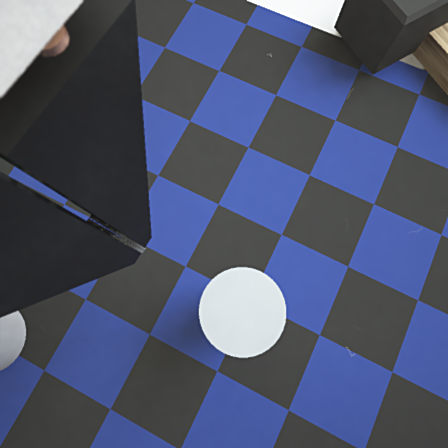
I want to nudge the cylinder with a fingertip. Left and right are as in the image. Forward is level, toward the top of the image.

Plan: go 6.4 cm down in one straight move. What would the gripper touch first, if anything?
Nothing
